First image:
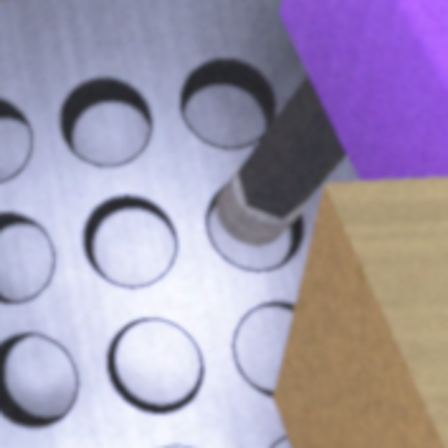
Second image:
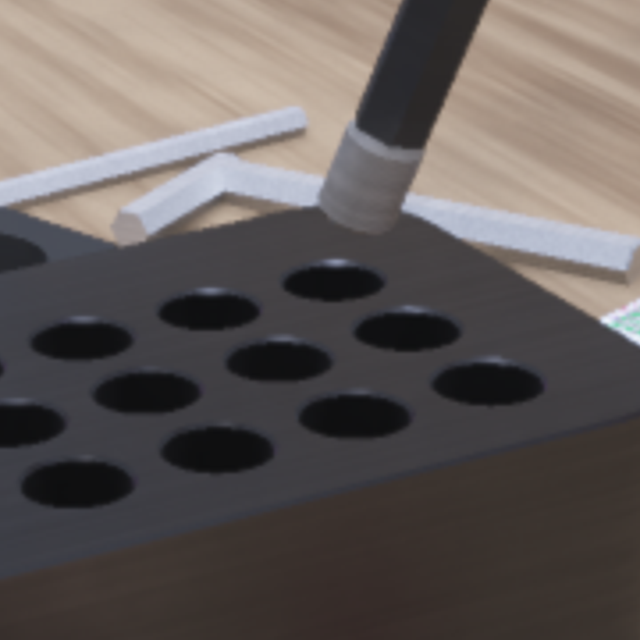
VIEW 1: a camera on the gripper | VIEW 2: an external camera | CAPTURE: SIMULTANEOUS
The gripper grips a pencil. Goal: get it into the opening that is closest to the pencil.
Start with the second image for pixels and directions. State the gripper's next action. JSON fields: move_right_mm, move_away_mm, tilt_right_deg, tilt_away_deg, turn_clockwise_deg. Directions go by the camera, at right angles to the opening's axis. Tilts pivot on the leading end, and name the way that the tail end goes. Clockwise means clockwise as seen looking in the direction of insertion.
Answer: {"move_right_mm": 0.6, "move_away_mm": -1.1, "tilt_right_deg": -19, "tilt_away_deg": 7, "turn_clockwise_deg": 0}
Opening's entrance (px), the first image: (254, 224)
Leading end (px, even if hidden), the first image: (248, 215)
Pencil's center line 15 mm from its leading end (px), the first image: (287, 167)
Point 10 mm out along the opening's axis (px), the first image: (258, 219)
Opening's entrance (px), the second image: (354, 413)
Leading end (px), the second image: (352, 219)
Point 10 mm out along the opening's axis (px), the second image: (356, 315)
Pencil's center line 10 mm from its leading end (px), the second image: (392, 124)
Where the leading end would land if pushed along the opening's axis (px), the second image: (348, 408)
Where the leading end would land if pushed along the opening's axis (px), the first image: (243, 225)
